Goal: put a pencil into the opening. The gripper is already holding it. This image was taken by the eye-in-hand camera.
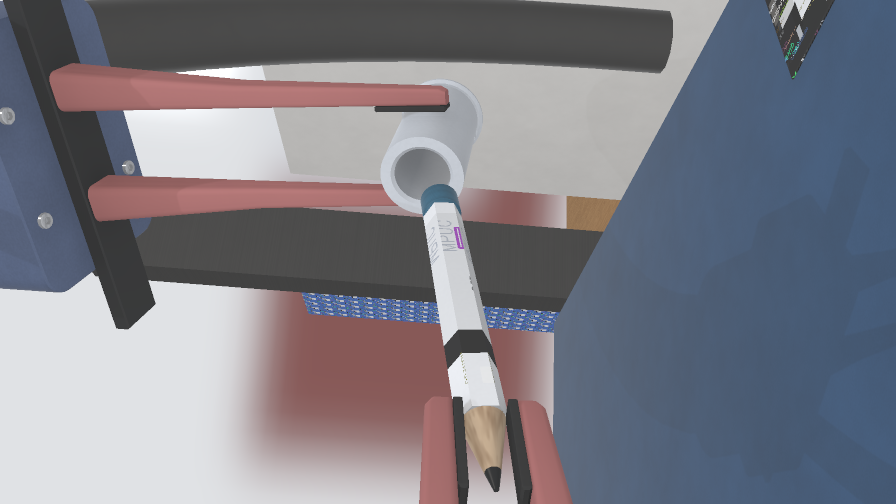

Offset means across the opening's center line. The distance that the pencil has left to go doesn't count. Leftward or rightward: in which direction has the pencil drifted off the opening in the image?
Rightward

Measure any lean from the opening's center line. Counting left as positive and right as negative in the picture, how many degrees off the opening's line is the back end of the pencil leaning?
-14°

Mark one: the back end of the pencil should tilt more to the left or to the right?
left
